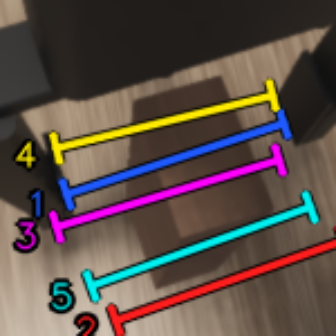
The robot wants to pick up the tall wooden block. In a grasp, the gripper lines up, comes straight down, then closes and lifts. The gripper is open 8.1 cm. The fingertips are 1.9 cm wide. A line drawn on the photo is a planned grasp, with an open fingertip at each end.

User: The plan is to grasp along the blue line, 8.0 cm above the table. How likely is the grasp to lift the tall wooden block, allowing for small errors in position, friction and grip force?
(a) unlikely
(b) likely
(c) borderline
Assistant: b
